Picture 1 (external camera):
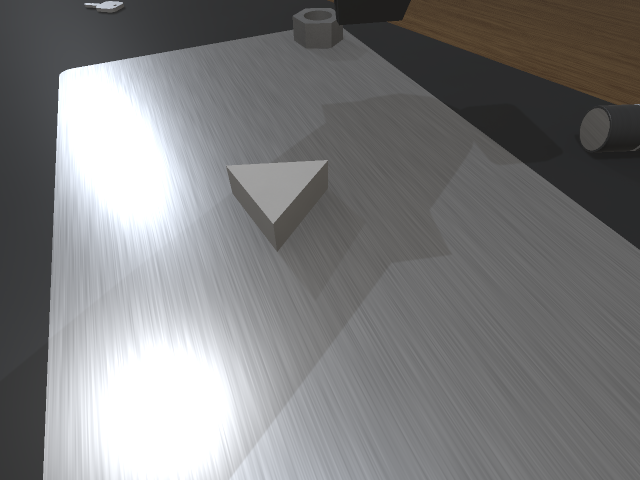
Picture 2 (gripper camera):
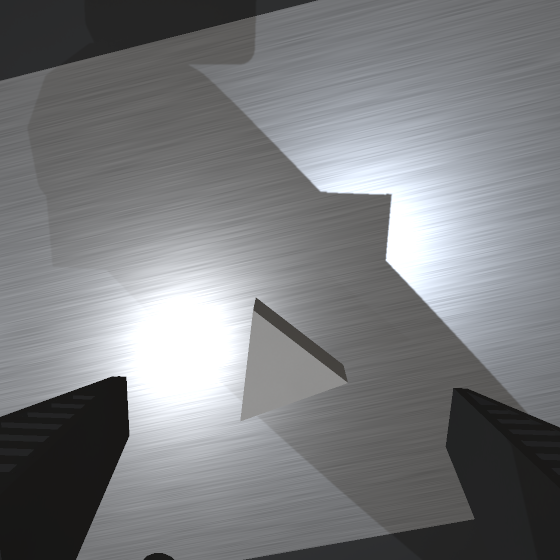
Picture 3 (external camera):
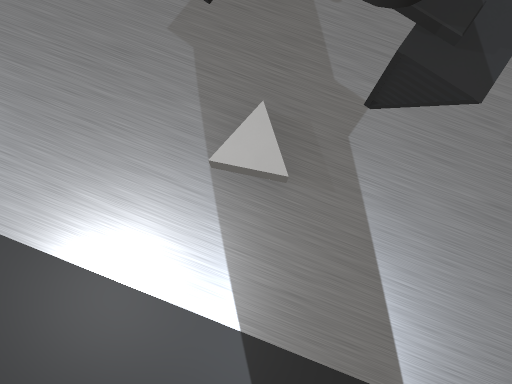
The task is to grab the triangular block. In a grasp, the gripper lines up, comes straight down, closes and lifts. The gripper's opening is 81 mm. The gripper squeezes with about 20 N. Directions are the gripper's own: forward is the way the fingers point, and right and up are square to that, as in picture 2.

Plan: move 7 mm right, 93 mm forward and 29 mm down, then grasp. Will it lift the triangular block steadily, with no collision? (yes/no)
yes
